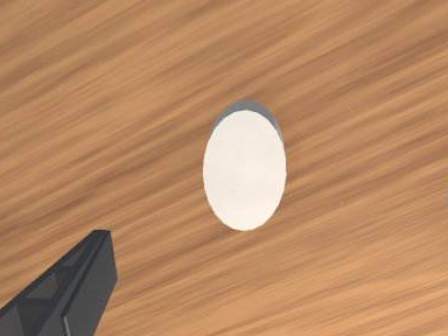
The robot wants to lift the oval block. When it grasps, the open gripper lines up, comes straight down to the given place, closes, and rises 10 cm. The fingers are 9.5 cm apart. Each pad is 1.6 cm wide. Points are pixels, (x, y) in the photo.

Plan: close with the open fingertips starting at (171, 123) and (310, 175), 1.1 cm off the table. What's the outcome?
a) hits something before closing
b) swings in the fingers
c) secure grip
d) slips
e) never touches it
c
